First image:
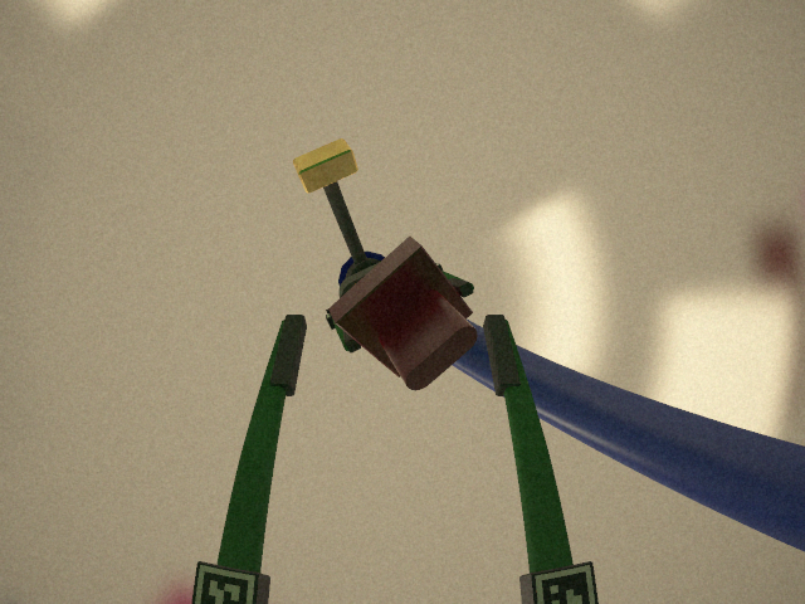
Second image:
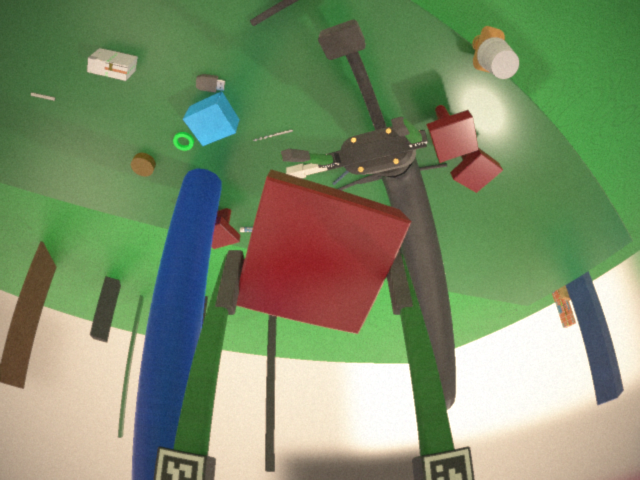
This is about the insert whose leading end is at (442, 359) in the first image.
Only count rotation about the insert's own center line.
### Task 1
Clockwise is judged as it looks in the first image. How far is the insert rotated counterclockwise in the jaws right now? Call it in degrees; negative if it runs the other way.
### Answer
18
